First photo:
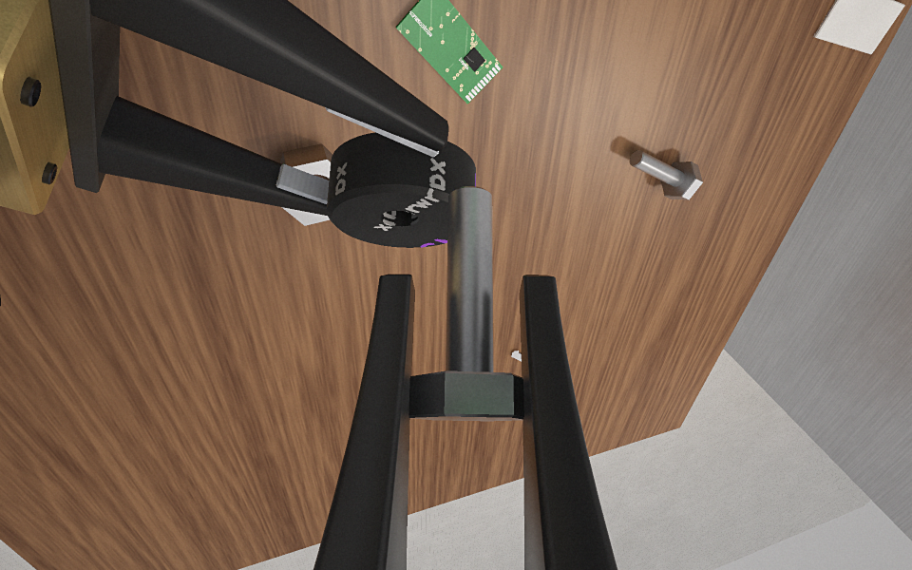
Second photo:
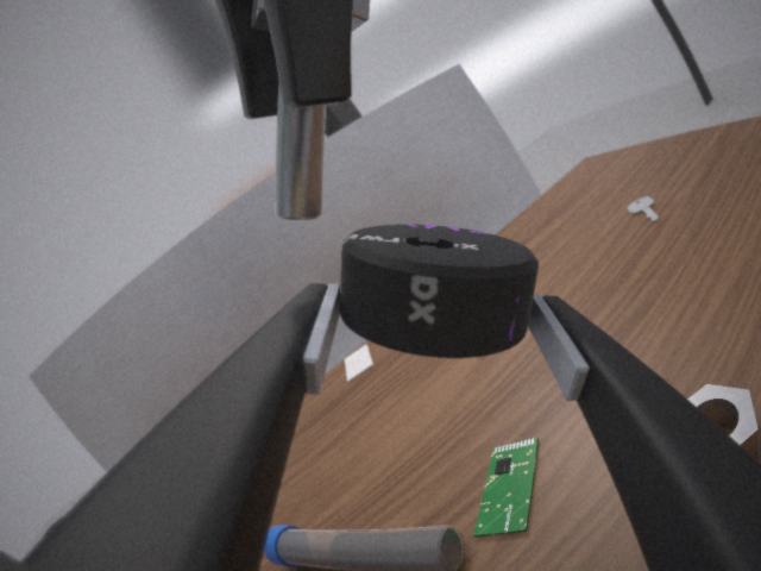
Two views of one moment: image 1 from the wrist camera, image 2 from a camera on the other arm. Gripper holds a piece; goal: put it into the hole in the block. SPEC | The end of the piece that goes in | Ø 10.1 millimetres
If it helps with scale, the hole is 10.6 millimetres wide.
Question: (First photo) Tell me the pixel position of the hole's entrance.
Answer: (399, 218)

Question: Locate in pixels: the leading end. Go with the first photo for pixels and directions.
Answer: (470, 194)

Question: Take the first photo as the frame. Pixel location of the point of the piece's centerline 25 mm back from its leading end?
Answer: (469, 299)

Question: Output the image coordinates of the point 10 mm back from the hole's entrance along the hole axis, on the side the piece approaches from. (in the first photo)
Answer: (397, 253)

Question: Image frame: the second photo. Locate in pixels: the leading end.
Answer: (298, 216)

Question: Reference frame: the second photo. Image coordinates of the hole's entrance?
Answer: (429, 242)

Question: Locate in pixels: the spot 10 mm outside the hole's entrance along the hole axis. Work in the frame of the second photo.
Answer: (433, 193)

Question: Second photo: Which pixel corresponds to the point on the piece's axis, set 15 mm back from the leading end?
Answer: (300, 146)

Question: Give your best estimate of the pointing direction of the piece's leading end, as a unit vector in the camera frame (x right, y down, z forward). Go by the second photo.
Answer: [-0.06, 0.95, 0.32]

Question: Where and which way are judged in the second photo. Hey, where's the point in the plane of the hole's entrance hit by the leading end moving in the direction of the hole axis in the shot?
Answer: (298, 230)

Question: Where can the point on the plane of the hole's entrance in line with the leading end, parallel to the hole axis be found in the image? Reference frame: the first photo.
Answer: (470, 183)

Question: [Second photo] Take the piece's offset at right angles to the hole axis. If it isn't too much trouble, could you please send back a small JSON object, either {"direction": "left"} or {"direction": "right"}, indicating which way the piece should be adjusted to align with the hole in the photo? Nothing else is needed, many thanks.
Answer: {"direction": "right"}

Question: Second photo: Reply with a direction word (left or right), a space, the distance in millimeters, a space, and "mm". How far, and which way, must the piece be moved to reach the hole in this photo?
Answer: right 27.6 mm

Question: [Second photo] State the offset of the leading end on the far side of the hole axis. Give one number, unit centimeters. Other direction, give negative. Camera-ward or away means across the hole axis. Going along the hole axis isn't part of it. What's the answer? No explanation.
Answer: 0.64

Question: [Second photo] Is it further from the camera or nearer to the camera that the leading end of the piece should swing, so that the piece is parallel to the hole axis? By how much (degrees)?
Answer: 0 degrees

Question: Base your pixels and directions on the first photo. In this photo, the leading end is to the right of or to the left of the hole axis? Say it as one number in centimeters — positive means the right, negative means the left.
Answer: 1.76

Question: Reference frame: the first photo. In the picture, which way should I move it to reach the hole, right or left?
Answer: left
